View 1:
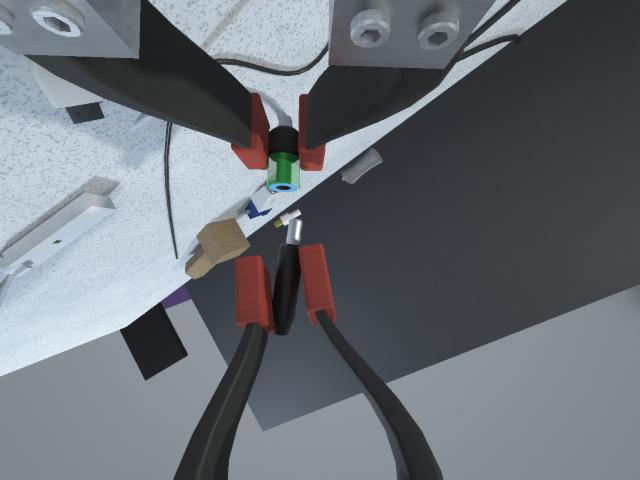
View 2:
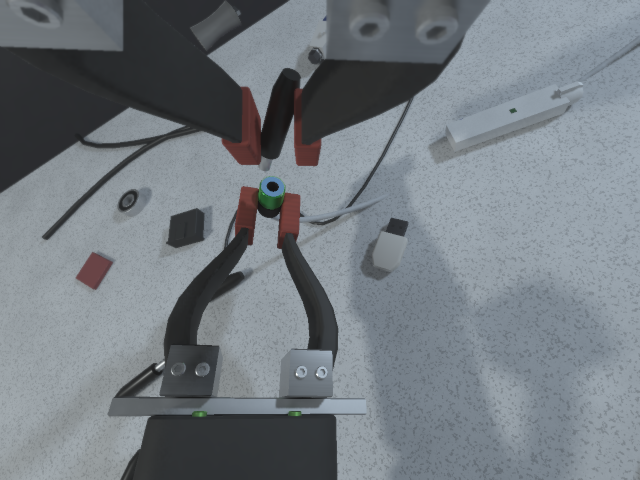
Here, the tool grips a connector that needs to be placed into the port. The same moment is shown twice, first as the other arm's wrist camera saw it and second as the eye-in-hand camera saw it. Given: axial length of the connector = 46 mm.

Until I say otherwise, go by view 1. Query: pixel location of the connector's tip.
(296,219)
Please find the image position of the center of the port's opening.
(283,187)
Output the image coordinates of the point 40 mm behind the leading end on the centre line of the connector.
(282,317)
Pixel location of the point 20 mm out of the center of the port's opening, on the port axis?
(281,236)
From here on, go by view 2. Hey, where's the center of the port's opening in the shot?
(272,186)
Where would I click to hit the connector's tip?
(263,168)
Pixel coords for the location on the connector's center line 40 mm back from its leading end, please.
(286,91)
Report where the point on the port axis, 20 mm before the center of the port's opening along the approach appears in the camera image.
(276,162)
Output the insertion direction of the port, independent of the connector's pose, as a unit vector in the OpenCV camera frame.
[-0.24, 0.38, 0.90]
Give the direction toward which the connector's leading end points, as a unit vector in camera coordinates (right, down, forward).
[-0.36, 0.49, 0.80]
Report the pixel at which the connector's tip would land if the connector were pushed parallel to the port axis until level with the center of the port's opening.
(262,183)
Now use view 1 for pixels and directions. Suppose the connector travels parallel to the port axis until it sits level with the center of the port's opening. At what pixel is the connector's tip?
(297,188)
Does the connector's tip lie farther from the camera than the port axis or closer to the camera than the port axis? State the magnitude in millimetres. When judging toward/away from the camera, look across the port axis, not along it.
farther, 0.7 mm
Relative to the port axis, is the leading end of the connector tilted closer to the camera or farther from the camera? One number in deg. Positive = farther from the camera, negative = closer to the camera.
-9
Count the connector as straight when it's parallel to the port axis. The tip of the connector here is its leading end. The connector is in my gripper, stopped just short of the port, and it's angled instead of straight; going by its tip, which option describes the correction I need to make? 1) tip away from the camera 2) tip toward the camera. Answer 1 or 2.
1
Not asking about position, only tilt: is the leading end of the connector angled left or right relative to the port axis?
right
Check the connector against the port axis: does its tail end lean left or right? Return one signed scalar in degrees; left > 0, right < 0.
+6
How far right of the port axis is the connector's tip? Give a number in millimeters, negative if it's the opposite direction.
+5.5
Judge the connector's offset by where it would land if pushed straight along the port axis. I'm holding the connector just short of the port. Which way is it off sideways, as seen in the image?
Right.
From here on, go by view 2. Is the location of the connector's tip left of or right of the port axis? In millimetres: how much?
left, 5.4 mm
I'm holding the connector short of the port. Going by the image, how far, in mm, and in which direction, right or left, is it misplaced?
5.4 mm, left
